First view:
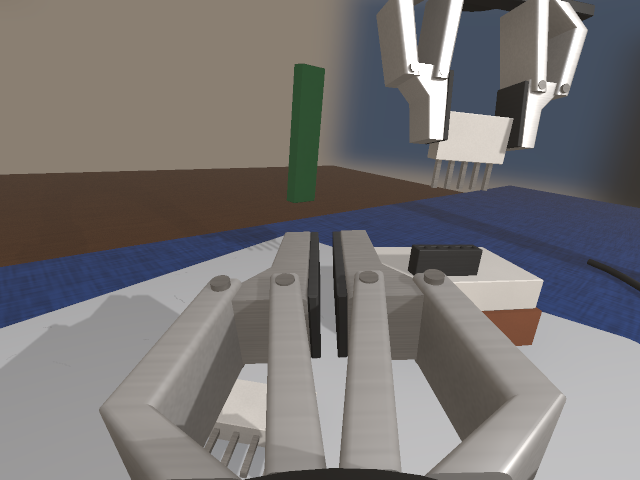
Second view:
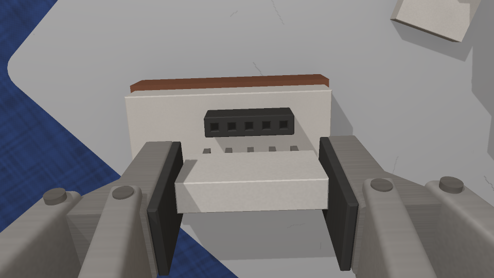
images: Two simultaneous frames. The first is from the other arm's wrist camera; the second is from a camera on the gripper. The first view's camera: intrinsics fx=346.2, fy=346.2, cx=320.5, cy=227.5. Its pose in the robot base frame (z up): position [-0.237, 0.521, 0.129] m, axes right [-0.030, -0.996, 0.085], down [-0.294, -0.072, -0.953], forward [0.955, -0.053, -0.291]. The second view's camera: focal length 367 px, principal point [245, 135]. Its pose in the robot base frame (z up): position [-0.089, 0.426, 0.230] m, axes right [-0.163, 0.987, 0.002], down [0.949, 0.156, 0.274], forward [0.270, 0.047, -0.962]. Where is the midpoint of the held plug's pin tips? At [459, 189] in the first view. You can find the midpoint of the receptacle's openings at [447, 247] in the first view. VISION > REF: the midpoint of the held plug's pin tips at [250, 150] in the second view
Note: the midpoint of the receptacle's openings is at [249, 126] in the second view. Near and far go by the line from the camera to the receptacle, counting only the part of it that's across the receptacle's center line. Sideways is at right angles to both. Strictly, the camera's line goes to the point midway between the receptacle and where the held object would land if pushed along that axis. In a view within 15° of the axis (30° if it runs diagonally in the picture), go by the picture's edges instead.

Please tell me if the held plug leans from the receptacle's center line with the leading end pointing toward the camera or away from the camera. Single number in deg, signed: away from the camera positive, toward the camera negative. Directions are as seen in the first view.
0

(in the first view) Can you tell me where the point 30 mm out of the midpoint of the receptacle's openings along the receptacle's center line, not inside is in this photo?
[457, 197]

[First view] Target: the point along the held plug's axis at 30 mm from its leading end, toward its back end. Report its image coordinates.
[470, 133]

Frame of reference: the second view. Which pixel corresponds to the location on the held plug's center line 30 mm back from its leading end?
[251, 182]

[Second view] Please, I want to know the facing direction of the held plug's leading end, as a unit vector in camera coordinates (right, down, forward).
[0.00, -0.27, 0.96]

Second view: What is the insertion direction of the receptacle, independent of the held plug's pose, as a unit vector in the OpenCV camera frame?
[0.00, -0.27, 0.96]

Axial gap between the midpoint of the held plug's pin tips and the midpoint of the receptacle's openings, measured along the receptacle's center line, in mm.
34.6 mm

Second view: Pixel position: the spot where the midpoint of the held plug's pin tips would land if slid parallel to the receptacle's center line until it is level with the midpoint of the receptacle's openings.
[249, 126]

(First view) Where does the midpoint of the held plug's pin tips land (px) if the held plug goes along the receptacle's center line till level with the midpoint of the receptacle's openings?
[447, 246]
